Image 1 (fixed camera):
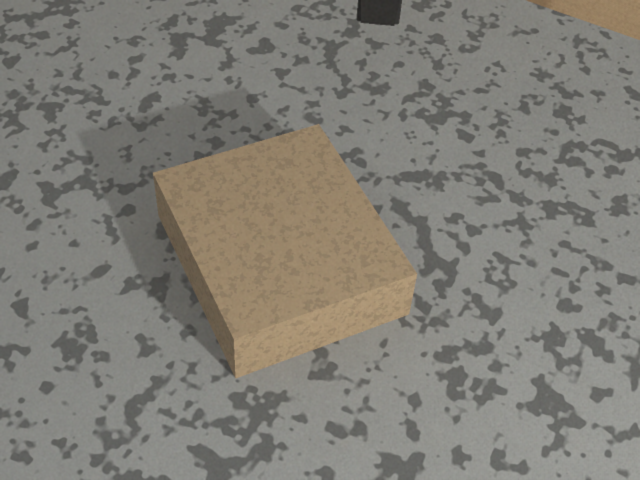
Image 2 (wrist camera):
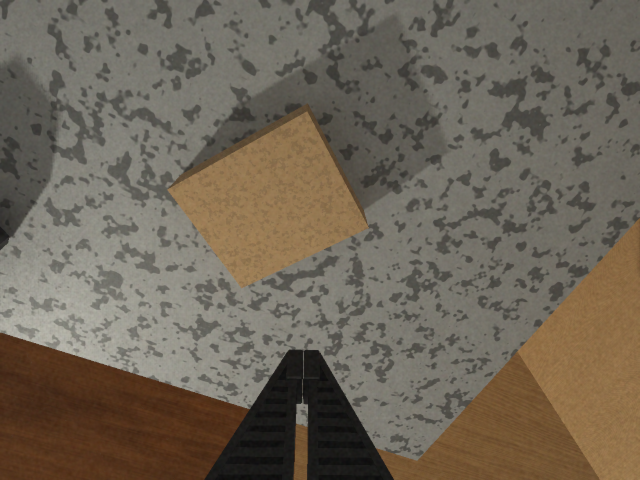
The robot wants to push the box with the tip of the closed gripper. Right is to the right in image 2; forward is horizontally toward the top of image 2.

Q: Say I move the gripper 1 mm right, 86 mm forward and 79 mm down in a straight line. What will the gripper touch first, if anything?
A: Nothing
